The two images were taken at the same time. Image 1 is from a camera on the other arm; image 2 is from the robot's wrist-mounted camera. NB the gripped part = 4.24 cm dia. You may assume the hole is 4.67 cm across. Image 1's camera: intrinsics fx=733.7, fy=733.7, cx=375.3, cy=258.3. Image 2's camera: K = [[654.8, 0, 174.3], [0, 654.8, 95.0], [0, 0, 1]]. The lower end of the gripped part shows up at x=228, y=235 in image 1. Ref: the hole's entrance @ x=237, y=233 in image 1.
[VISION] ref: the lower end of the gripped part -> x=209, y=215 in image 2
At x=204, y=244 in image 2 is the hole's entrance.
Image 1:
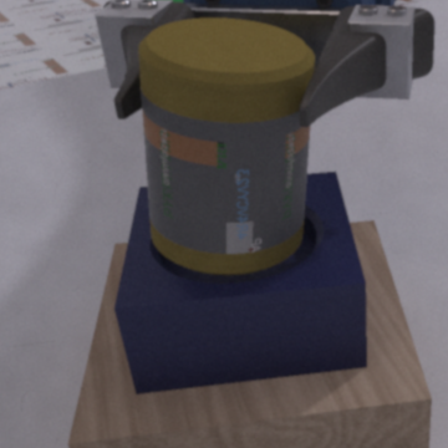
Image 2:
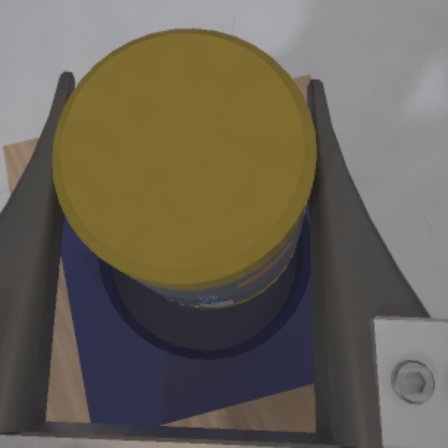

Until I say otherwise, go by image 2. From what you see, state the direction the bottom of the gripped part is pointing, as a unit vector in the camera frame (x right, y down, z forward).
[0.13, 0.37, 0.92]
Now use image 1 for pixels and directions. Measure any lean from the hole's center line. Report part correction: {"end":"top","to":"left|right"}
{"end":"top","to":"left"}
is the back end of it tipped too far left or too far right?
right
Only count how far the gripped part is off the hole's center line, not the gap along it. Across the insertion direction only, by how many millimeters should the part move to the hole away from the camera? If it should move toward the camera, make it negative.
+5.6 mm
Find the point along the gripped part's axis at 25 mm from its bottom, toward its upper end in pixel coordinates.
x=228, y=157
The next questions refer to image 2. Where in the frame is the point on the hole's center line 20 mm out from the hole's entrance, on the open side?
x=207, y=229
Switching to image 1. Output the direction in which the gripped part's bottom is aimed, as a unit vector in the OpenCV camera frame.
[-0.12, 0.82, 0.57]
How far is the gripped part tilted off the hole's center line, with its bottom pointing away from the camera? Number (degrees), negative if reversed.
2
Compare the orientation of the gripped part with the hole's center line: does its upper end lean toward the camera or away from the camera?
Toward
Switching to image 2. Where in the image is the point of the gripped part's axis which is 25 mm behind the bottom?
x=198, y=190
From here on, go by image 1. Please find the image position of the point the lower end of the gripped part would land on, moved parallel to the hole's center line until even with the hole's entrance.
x=229, y=244
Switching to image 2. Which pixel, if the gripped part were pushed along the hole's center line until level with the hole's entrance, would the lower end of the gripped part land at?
x=208, y=218
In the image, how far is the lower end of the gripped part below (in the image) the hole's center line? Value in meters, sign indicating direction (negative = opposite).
-0.0062
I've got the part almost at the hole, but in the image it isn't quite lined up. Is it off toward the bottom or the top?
top
